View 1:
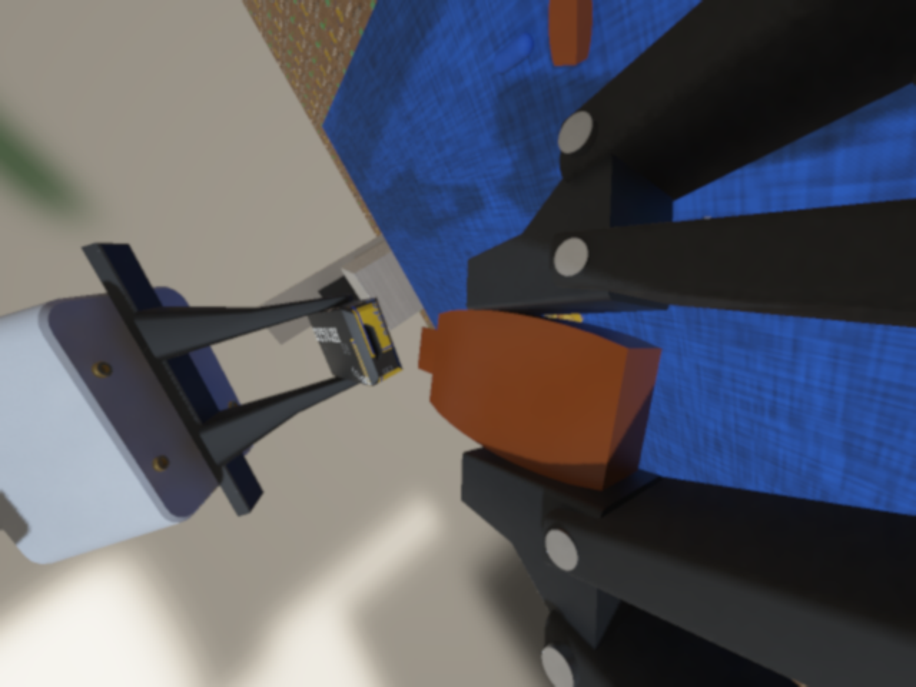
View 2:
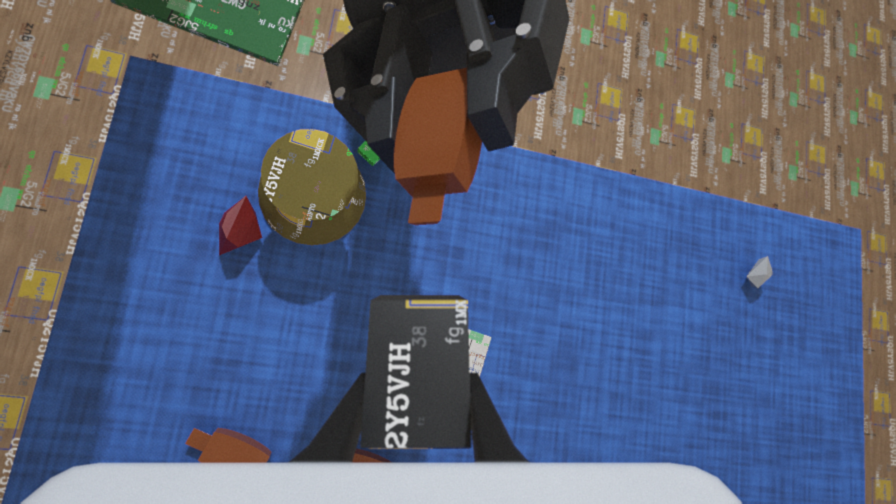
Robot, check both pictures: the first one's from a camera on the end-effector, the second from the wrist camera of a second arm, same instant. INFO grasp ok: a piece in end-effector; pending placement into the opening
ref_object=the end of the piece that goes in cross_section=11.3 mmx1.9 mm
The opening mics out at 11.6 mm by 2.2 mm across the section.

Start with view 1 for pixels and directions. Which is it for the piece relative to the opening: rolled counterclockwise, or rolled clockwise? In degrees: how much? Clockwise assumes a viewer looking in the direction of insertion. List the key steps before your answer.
Across its tip, its midline runs from [420, 366] to [424, 327]
Matched to the opening, that would run from [426, 364] to [417, 329]
So it's rolled about 24° clockwise
So: clockwise, 24°

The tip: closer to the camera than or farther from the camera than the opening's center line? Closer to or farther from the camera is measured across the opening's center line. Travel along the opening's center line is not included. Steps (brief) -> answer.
View 1: tip at [422, 347], opening at [374, 341]
View 2: tip at [425, 223], opening at [417, 298]
Let g be the gap along the axis, d the offset away from view 1's camera, and s the offset downward in view 1
s ≈ 0.9 mm
In view 1 it looks 12.4 mm out along the axis: 0.43 g + 0.9 d - 0.01 s = 12.4
In view 2 it looks 22.8 mm out along the axis: 0.95 g - 0.28 d + 0.16 s = 22.8
Solving: g = 24.5 mm, d = 2.1 mm
So: farther

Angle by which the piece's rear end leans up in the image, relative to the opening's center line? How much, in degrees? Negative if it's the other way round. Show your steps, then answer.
Tip at [422, 347]
50 mm back along its center line: [604, 406]
If it were straight, that would be at [606, 360]
The difference has a component of 46.6 px down in the image
At about 6.58 px/mm, that's 46.6 / 6.58 = 7.1 mm
Its rear end leans asin(7.1 / 50) = 8° that way, so its tip points up in the image
So: -8

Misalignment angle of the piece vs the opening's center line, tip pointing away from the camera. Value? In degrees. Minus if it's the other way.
-1

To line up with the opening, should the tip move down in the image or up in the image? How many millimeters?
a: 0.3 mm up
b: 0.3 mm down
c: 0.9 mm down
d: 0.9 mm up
d

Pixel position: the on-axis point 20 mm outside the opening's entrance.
[407, 343]

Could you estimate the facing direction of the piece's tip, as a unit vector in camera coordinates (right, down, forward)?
[-0.64, -0.17, 0.75]

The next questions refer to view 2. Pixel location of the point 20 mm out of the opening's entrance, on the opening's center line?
[419, 234]

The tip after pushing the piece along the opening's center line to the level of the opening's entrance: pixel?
[423, 299]

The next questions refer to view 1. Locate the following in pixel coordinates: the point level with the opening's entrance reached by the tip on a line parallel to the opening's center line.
[379, 344]
